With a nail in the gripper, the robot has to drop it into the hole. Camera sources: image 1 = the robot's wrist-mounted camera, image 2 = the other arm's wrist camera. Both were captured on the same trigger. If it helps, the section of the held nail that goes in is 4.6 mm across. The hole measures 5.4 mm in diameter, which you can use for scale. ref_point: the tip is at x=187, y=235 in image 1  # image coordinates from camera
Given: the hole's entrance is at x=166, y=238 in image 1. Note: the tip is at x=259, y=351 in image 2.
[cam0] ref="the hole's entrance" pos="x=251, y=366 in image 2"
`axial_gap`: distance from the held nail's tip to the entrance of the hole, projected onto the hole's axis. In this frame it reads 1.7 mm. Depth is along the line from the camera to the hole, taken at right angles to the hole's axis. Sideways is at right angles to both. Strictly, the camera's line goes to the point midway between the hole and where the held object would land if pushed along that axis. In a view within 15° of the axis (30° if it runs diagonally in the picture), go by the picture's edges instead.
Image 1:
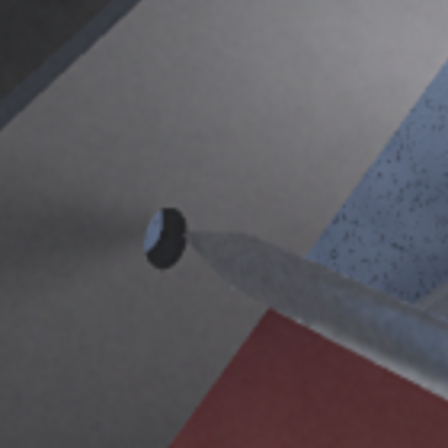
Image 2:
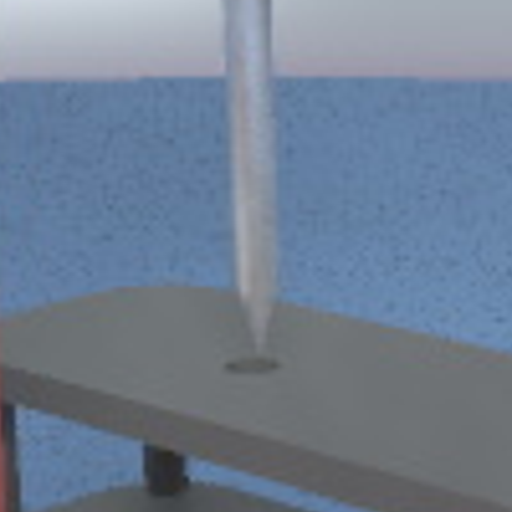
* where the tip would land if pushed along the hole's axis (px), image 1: x=175, y=229
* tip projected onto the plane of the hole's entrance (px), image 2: x=259, y=368
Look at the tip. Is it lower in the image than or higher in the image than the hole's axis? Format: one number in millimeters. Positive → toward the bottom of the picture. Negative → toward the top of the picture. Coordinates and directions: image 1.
-1.0
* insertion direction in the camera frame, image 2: [0.06, 0.90, 0.43]
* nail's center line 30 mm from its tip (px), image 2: x=247, y=44
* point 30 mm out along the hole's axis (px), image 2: x=239, y=61
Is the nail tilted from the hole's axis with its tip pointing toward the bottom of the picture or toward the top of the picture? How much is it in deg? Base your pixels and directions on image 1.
0°
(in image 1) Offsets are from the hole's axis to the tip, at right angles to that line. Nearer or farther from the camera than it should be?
farther
